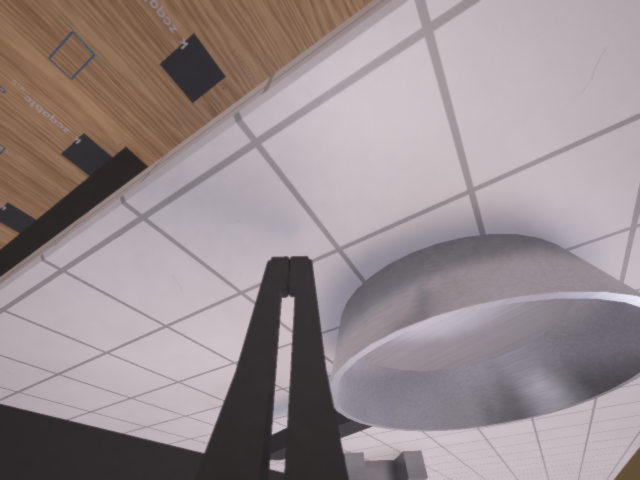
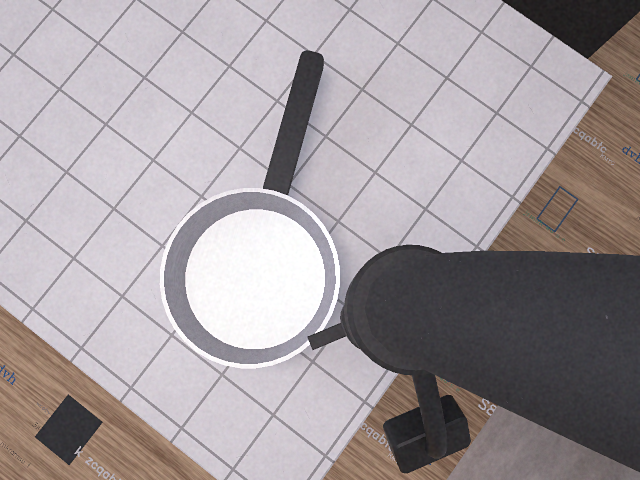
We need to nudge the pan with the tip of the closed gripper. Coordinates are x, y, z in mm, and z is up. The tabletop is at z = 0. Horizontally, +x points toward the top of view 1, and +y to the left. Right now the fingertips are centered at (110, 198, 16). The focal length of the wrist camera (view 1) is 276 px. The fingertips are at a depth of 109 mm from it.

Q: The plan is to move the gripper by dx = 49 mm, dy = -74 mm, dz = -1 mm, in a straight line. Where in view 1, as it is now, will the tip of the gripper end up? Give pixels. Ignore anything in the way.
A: (535, 132)

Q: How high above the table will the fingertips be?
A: 15 mm

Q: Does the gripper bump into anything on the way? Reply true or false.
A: false

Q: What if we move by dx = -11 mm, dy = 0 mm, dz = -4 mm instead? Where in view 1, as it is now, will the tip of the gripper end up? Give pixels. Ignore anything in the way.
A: (292, 273)
